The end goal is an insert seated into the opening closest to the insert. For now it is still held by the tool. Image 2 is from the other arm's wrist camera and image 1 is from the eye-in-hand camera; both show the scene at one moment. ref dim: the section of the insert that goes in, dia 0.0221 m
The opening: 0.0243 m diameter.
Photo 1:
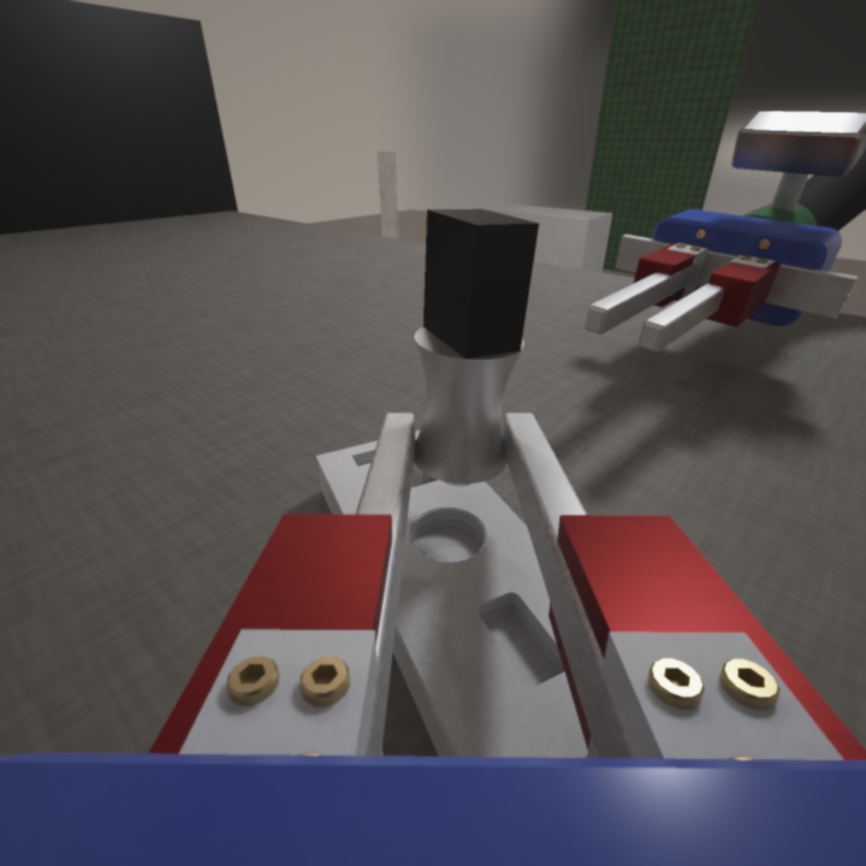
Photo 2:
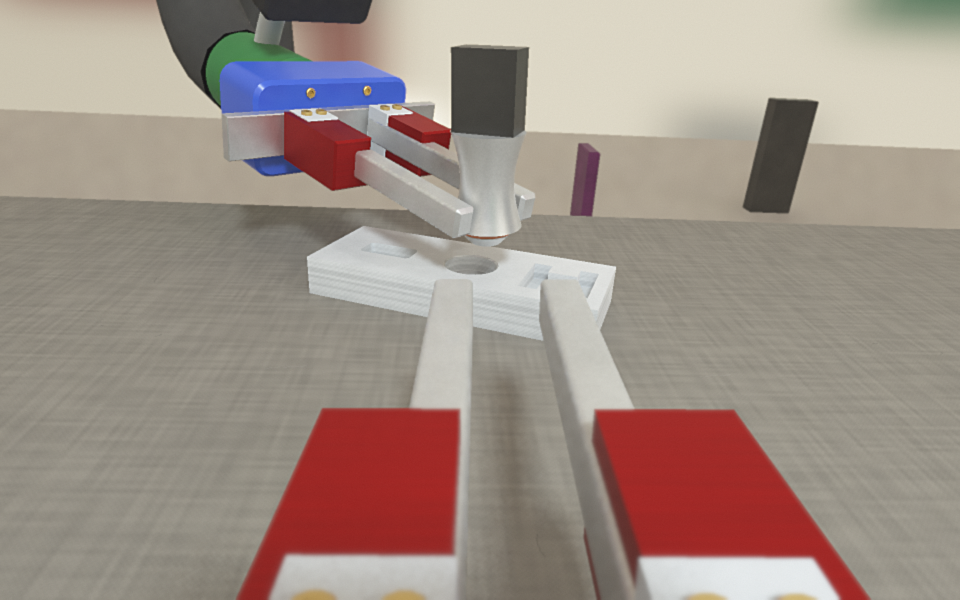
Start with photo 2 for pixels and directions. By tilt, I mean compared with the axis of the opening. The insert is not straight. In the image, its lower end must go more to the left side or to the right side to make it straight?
left

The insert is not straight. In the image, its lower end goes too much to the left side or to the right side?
right

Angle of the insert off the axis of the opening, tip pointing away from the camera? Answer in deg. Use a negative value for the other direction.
2

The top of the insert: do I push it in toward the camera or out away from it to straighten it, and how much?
Out away from the camera, 2 degrees

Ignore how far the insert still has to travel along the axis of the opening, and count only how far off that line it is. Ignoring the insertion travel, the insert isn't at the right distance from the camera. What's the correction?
Move it farther from the camera.

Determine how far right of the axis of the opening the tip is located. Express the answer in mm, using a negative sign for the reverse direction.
6.0

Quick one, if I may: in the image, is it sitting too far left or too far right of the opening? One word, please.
right
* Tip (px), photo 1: (457, 474)
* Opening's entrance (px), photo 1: (447, 532)
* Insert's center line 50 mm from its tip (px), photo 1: (470, 328)
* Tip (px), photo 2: (485, 240)
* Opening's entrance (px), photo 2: (470, 264)
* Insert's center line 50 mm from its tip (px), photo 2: (488, 123)
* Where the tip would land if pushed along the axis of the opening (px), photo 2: (483, 273)
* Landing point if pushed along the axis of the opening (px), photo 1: (456, 509)
